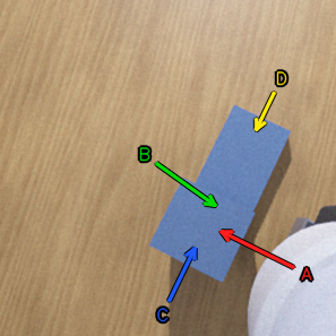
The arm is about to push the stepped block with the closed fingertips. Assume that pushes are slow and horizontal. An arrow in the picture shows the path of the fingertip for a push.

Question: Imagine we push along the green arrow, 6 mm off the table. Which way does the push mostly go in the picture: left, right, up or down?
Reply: right

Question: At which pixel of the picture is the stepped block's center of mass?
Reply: (217, 208)

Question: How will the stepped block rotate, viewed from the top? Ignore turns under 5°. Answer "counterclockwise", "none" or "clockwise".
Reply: none
